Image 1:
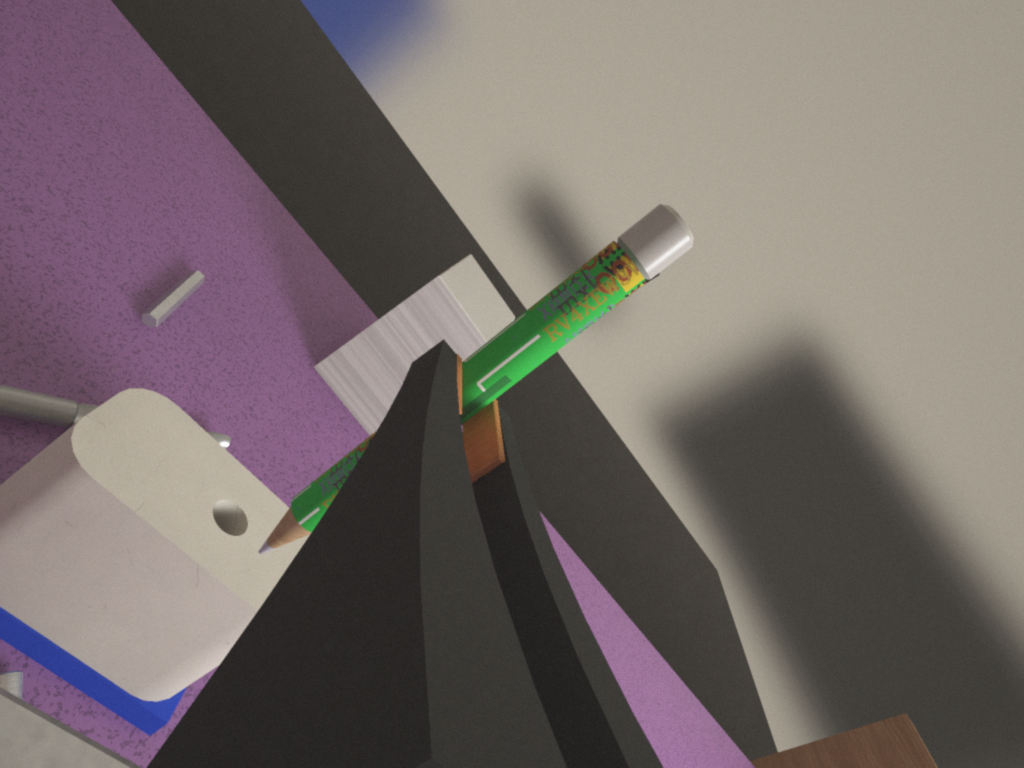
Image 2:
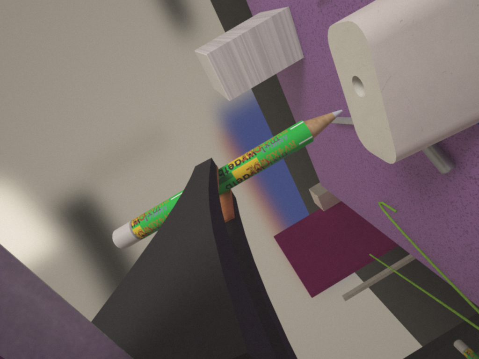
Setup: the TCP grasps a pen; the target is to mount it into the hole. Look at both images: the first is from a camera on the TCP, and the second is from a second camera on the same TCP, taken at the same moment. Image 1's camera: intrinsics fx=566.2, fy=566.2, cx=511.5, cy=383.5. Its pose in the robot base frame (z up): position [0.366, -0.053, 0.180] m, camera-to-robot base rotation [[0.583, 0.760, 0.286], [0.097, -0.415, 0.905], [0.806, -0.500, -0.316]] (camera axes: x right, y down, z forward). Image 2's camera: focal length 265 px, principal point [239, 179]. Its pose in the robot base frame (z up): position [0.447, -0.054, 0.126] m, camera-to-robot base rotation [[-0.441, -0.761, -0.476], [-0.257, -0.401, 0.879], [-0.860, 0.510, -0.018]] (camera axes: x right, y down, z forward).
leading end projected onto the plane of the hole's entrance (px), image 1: [196, 597]
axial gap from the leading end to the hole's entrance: 2.06 cm
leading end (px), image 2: [342, 110]
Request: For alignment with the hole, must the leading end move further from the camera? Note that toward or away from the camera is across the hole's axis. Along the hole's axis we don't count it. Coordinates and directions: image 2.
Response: yes
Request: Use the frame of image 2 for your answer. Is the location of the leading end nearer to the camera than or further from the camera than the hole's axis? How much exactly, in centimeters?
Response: nearer, 2.68 cm
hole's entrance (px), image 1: [230, 517]
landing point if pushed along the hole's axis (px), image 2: [390, 85]
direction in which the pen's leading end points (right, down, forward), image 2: [0.86, -0.49, -0.13]
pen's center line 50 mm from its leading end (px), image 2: [237, 171]
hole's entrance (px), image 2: [358, 86]
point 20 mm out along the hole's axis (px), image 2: [321, 106]
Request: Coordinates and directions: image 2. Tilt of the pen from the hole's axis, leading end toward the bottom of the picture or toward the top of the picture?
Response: up
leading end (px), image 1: [260, 552]
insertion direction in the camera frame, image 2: [0.88, -0.45, -0.12]
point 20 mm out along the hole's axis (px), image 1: [283, 479]
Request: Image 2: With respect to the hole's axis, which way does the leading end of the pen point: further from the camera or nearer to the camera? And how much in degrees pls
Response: nearer, 1°
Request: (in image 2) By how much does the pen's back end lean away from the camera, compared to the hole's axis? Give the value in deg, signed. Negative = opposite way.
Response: 1
